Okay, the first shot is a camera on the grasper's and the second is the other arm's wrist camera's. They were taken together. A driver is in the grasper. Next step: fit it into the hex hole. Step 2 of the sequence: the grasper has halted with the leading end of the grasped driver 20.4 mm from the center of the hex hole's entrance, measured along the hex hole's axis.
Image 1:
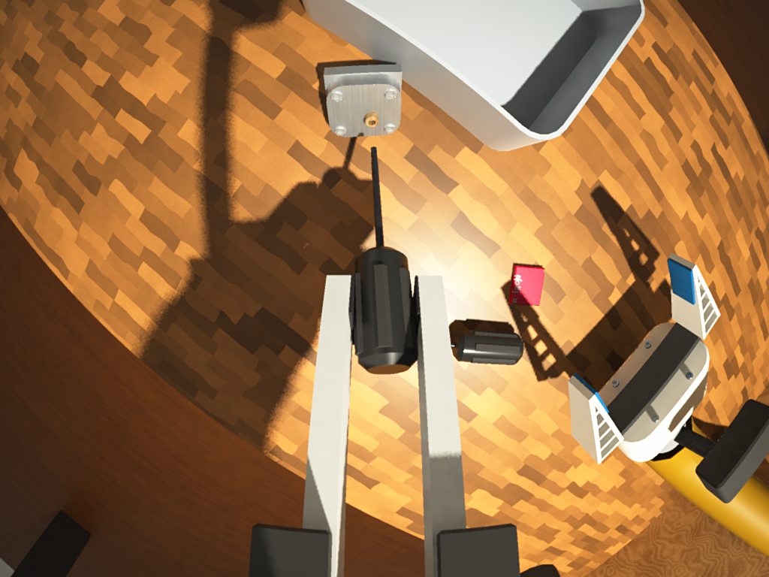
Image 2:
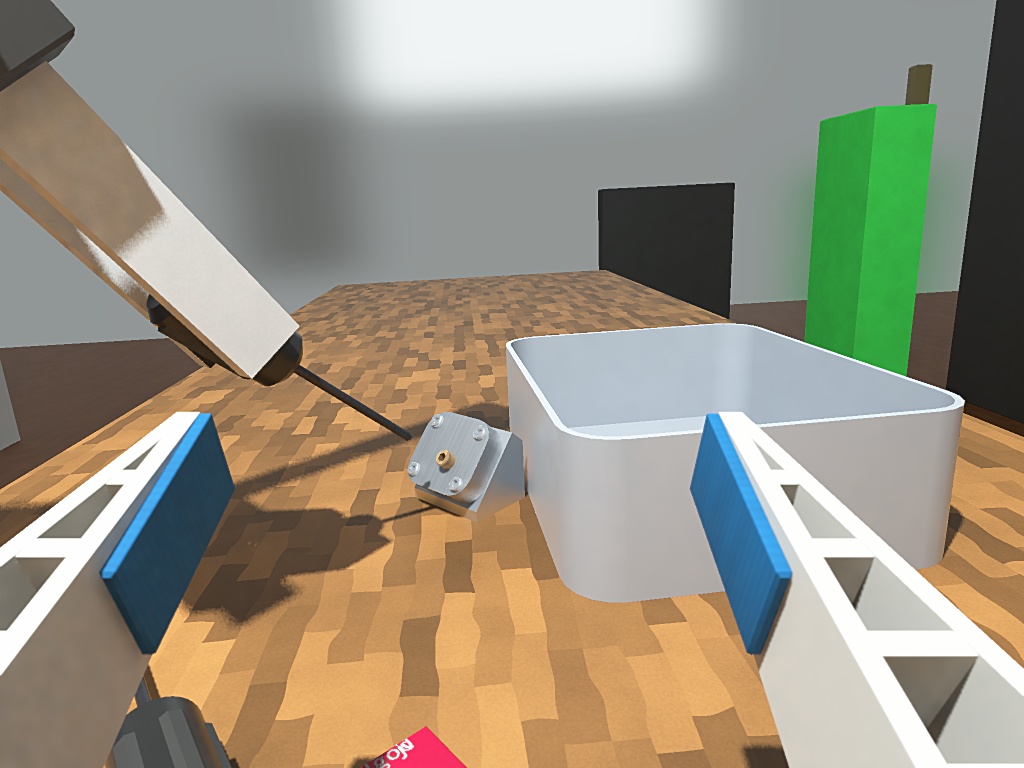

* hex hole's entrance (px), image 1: (371, 122)
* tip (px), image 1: (373, 148)
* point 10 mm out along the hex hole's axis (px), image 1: (372, 134)
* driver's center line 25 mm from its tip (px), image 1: (376, 186)
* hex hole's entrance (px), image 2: (441, 457)
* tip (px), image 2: (409, 437)
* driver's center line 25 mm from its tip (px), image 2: (364, 410)
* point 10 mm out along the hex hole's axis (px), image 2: (426, 447)
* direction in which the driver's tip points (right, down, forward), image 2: [0.56, 0.46, 0.69]
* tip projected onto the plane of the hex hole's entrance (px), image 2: (441, 457)
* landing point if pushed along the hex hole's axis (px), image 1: (371, 122)

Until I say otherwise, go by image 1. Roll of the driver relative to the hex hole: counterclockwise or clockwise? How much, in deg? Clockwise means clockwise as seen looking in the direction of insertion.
Hard to tell from this view: probably between 31° clockwise and 6° counterclockwise. I'd look again from closer, or from another side.

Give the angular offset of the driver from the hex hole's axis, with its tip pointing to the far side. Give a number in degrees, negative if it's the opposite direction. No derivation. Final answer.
0

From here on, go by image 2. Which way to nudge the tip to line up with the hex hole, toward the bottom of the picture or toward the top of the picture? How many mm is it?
0 mm

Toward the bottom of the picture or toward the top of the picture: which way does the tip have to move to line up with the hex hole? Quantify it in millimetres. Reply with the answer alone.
0 mm
